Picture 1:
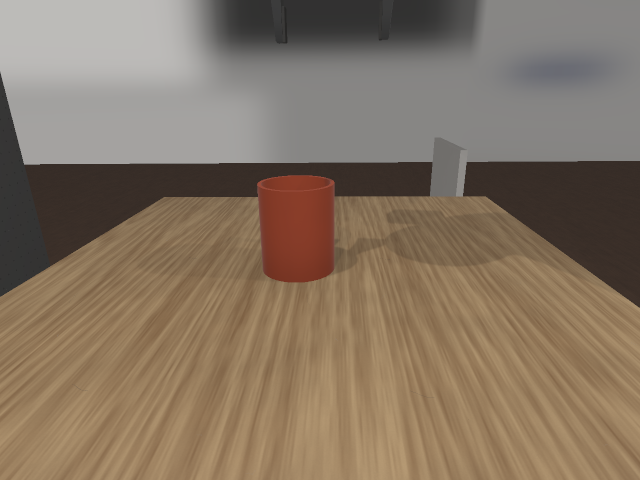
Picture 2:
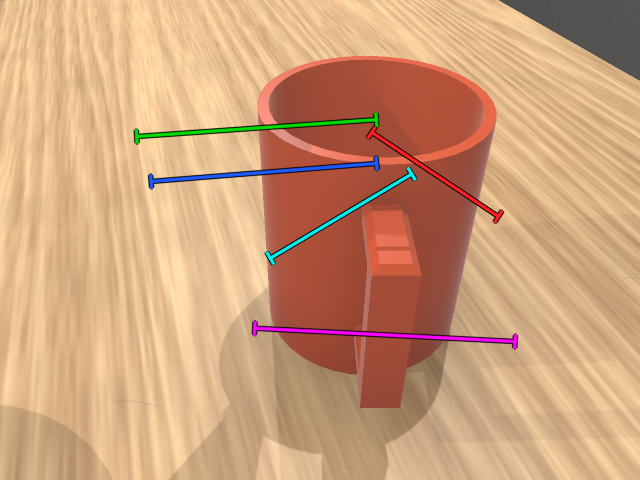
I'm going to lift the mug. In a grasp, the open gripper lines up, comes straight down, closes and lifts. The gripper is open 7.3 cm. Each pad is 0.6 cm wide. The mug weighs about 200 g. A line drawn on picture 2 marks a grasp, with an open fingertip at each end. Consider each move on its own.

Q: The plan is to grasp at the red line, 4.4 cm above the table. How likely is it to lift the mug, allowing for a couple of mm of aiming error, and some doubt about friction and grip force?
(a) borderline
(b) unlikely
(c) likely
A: b

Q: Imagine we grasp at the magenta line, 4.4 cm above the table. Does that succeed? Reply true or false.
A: true
